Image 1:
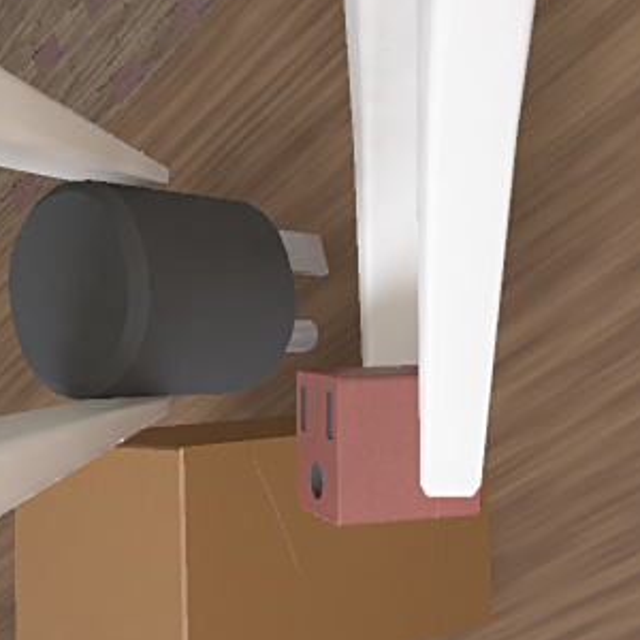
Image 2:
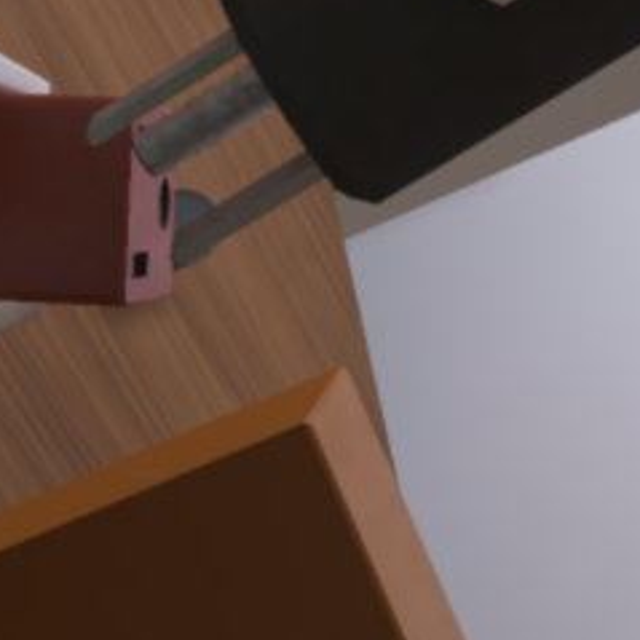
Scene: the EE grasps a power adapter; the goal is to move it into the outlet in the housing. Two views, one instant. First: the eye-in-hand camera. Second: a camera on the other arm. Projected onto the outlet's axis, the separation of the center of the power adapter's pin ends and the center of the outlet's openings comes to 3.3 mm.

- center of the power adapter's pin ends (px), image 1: [299, 299]
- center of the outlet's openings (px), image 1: [316, 444]
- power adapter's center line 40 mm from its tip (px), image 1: [111, 289]
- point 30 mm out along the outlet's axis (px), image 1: [129, 454]
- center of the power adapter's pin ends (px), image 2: [137, 176]
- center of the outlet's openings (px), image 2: [153, 203]
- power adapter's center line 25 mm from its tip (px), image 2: [375, 28]
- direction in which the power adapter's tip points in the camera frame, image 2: [-0.84, 0.52, 0.15]
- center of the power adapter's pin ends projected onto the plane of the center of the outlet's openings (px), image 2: [101, 174]
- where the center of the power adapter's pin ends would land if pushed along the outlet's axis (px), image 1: [319, 299]

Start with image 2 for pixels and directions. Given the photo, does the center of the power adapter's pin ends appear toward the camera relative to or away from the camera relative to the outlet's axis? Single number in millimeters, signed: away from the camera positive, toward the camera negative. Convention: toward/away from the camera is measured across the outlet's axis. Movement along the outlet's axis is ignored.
-23.0

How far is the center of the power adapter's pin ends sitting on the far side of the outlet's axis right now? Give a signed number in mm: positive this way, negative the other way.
-23.0

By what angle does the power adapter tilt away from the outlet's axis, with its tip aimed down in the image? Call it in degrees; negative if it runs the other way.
33

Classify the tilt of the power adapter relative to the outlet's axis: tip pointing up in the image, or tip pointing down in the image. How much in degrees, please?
down, 33°

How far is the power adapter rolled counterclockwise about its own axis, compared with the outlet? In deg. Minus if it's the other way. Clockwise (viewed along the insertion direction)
19

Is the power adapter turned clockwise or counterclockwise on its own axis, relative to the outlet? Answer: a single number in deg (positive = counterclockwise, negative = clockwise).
19

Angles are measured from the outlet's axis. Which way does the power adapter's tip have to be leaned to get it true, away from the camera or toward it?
Toward

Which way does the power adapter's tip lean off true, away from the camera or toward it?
Away

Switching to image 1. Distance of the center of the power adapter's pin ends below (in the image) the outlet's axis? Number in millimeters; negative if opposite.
-22.9

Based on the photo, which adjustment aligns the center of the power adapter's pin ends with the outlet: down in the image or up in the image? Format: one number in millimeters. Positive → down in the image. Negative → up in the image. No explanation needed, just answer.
22.9

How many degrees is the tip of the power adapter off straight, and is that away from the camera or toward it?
33°, away from the camera

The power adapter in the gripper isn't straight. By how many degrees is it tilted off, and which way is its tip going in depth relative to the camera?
33°, tip away from the camera
